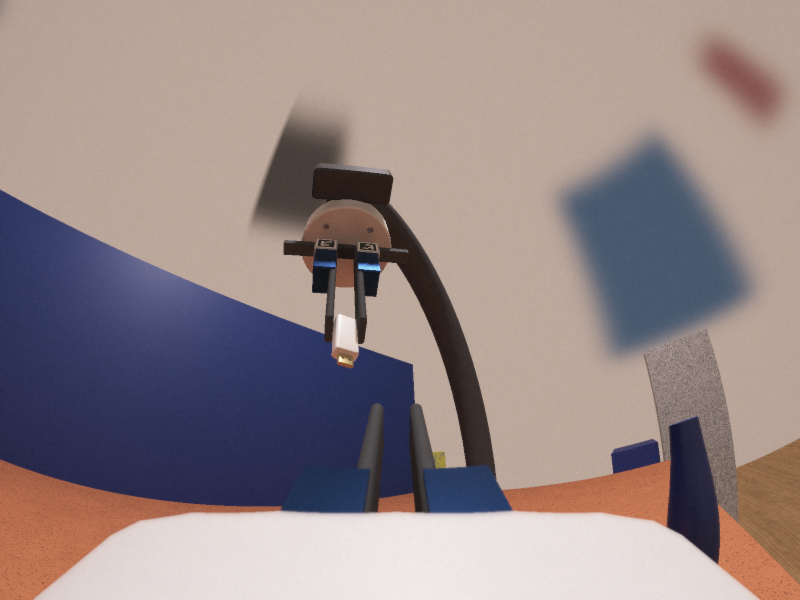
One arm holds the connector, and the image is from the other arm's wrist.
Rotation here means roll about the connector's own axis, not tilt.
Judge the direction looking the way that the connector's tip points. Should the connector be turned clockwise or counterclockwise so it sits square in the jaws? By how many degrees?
clockwise, 18°

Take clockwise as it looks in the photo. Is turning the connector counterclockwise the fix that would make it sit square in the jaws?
yes

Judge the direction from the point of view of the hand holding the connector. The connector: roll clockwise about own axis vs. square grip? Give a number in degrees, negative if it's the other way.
-18

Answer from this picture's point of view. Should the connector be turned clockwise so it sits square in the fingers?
no
